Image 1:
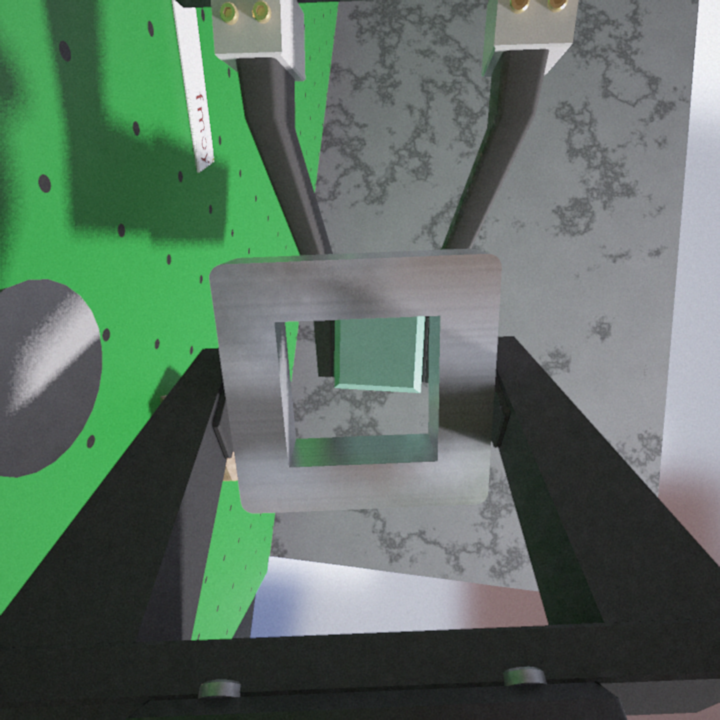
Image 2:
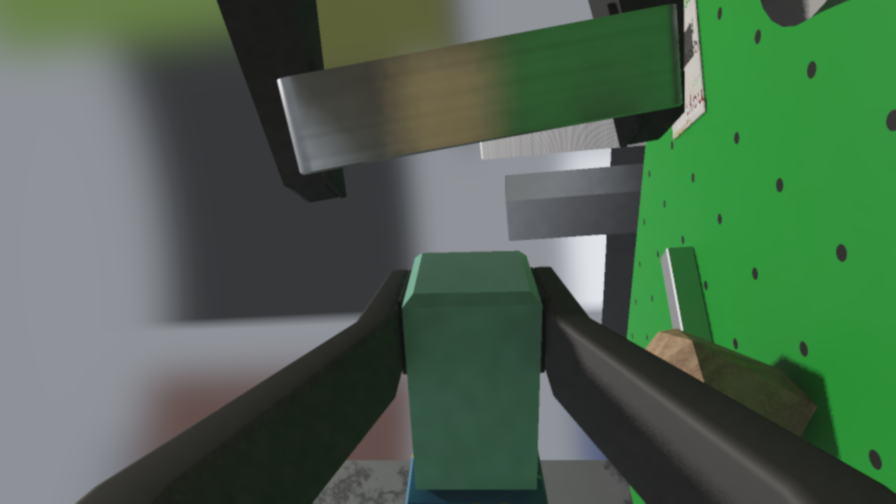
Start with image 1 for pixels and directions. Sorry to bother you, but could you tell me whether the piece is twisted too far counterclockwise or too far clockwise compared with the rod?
Counterclockwise
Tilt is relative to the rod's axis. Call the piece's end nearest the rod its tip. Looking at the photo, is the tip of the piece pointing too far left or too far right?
It's pointing too far left.
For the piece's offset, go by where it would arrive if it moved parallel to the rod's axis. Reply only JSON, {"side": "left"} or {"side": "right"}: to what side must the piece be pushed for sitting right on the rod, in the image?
{"side": "right"}
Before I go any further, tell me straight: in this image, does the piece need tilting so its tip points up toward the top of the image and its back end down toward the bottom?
No
